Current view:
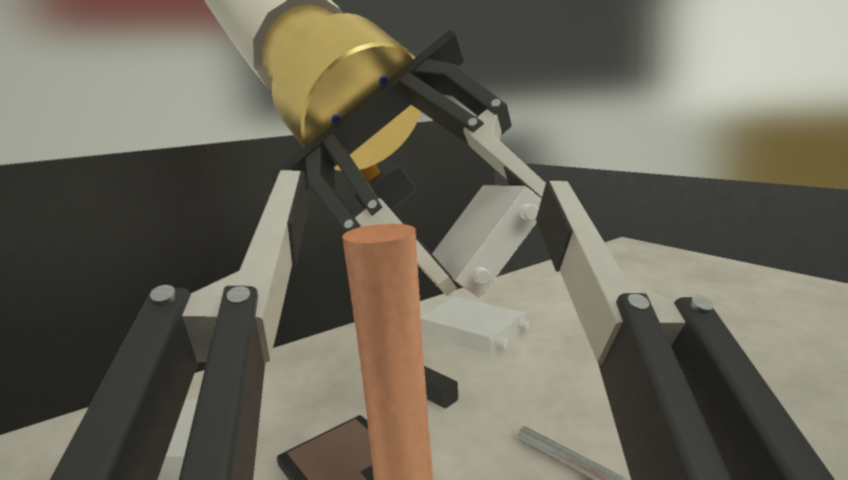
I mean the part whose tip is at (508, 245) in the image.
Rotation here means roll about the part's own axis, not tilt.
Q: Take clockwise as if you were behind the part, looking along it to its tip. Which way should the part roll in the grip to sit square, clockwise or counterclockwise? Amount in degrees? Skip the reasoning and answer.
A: Counterclockwise, 13.9°
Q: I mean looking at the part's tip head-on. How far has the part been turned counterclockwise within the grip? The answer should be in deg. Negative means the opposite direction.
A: 13.9
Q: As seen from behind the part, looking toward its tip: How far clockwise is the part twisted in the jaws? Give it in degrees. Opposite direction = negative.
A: 13.9
